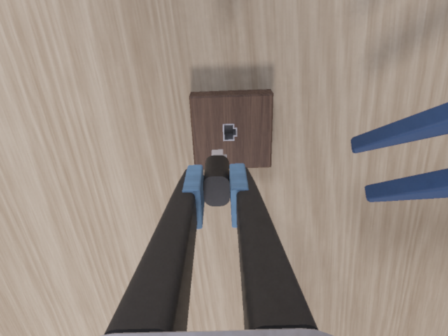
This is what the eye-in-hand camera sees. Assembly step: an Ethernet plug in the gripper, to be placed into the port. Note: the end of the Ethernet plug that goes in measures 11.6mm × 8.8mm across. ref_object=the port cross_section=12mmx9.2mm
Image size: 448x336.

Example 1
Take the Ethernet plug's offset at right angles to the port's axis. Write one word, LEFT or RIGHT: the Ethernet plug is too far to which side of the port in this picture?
LEFT
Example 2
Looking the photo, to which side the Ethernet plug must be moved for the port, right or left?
Right
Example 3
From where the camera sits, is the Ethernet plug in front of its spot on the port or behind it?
in front
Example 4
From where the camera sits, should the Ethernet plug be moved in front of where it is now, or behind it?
behind
